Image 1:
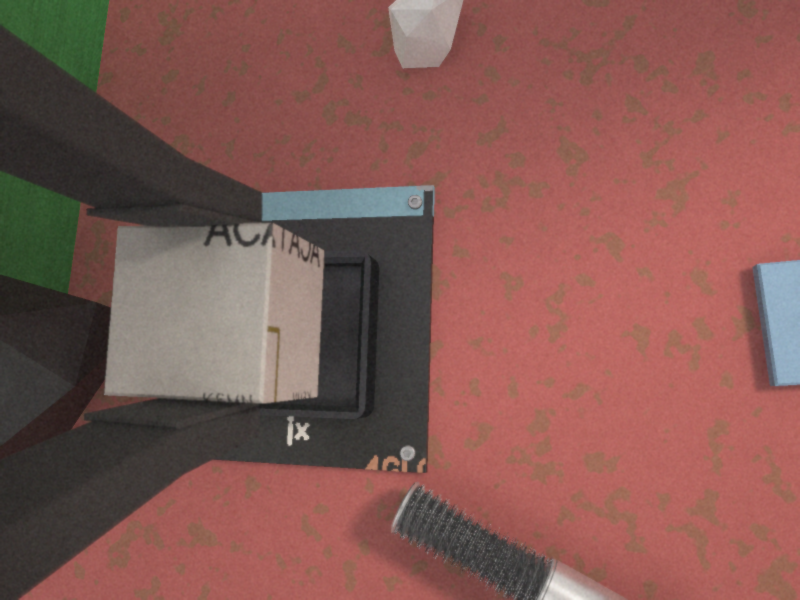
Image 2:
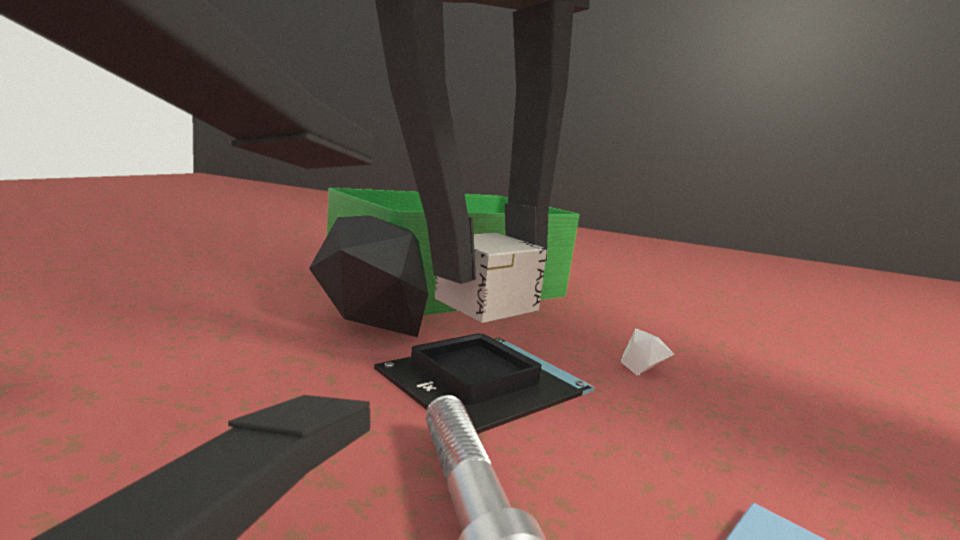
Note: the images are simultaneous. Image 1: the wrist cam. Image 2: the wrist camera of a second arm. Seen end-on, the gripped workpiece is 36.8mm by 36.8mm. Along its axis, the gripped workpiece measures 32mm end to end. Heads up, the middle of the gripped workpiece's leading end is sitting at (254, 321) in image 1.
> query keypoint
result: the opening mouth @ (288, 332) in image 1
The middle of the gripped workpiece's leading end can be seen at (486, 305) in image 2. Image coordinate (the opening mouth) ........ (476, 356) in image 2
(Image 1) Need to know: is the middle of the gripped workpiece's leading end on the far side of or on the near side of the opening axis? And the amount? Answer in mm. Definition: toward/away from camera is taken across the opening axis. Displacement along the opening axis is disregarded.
Near side, 2 mm

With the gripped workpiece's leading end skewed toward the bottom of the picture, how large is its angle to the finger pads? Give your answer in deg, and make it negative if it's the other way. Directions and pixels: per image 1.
+6

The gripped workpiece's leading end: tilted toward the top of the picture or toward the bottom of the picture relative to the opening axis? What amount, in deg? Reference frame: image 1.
Up, 2 deg

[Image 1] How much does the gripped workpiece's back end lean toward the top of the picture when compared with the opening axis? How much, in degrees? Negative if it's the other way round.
-2

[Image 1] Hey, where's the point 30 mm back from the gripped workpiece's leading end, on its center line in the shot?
(190, 311)

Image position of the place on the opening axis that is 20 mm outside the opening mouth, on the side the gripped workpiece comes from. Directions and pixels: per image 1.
(259, 325)

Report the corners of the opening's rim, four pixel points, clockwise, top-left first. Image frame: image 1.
(229, 263), (359, 261), (353, 406), (219, 401)

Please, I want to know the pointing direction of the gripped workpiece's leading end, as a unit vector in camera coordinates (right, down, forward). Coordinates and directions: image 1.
[0.23, 0.11, 0.97]

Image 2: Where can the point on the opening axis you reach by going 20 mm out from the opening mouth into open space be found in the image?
(481, 319)

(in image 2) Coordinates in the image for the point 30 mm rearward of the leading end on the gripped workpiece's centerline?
(492, 246)

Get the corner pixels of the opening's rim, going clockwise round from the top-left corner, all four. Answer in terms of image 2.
(418, 347), (480, 335), (535, 364), (471, 382)

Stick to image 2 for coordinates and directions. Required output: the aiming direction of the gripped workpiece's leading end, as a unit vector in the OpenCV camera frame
[-0.09, 0.96, 0.26]

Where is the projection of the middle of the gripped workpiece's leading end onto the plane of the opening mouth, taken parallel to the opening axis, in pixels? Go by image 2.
(479, 357)

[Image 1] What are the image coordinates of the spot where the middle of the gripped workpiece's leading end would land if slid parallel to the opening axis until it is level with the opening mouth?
(296, 332)

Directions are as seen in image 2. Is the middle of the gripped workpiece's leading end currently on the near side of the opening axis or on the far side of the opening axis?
Near side

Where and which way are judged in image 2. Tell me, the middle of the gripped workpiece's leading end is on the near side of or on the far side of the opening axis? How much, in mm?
Near side, 2 mm

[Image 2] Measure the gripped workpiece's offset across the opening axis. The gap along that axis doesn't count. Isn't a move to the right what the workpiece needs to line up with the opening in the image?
No
